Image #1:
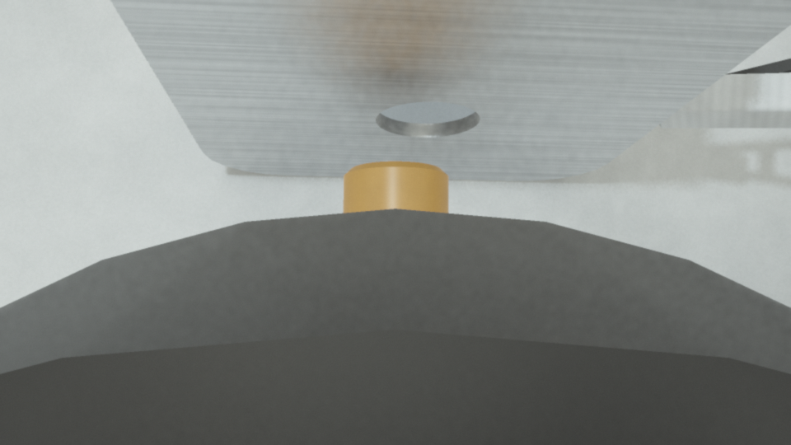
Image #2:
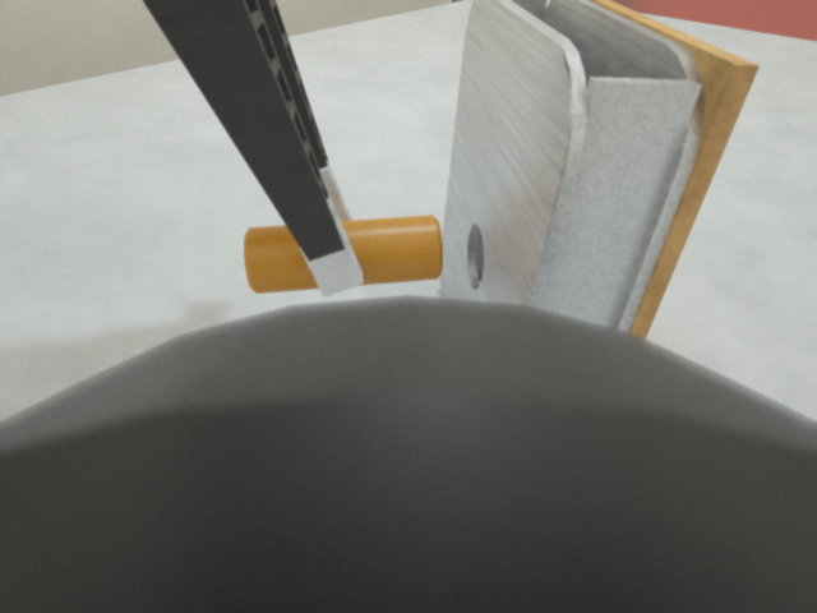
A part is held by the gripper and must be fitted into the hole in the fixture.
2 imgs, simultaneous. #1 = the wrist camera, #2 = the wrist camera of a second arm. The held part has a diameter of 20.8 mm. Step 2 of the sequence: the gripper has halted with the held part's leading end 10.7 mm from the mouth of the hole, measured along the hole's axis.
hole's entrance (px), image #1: (427, 120)
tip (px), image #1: (396, 170)
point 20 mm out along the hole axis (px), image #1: (428, 217)
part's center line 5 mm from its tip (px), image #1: (396, 195)
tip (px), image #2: (438, 247)
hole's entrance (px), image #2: (474, 257)
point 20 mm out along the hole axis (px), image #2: (412, 258)
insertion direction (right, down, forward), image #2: [0.99, -0.02, 0.14]
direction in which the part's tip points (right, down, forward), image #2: [0.99, -0.08, 0.09]
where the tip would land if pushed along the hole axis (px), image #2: (470, 246)
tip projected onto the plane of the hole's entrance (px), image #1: (396, 119)
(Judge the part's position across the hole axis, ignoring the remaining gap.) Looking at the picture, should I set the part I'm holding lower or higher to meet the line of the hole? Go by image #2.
lower
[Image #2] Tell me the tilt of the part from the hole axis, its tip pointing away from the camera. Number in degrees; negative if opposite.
-2
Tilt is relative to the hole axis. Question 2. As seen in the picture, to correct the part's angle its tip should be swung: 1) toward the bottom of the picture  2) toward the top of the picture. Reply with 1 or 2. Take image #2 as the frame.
1
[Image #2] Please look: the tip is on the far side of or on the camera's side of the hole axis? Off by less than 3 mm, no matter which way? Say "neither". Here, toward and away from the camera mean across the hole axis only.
far side
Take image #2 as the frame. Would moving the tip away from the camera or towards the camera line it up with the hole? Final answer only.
towards
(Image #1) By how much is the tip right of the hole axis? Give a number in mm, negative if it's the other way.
-6
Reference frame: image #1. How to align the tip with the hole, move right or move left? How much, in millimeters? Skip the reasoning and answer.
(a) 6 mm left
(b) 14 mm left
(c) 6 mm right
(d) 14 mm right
c
